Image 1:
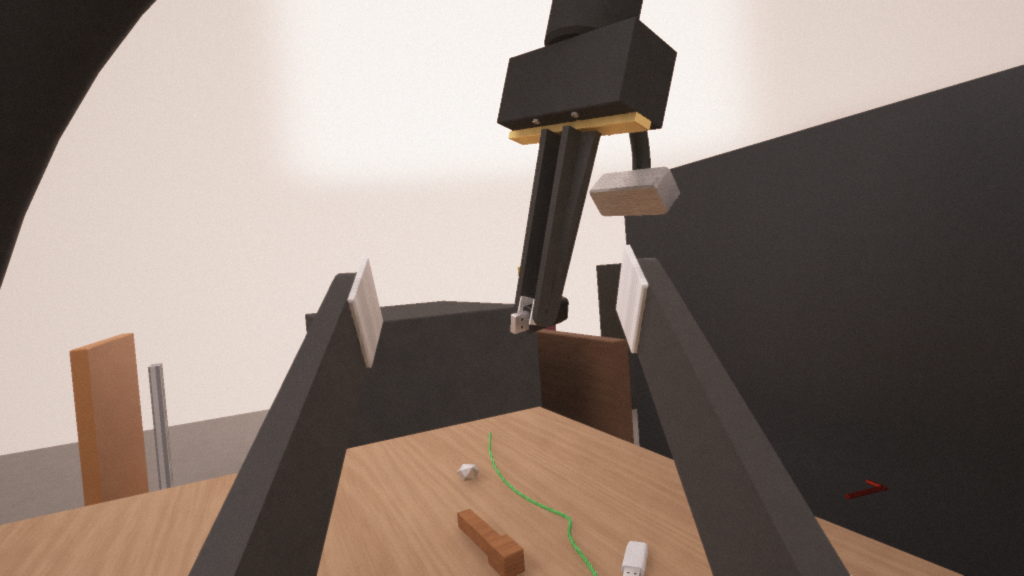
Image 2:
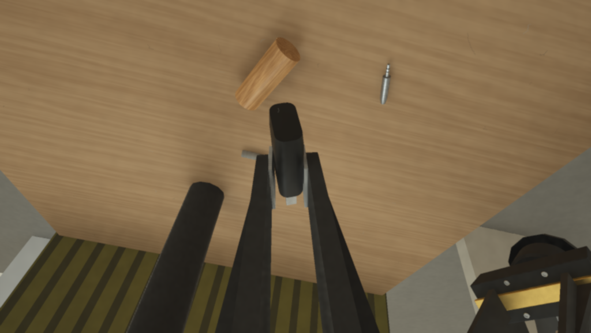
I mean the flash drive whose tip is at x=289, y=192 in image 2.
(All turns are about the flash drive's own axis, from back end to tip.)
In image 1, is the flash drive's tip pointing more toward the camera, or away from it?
toward

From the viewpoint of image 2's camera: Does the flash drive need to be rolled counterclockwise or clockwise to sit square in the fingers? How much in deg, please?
clockwise, 8°

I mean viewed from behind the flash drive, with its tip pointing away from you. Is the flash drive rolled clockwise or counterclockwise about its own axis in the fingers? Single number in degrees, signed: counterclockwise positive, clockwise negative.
8

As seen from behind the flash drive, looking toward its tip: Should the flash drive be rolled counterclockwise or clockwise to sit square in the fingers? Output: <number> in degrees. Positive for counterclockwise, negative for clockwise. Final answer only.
-8
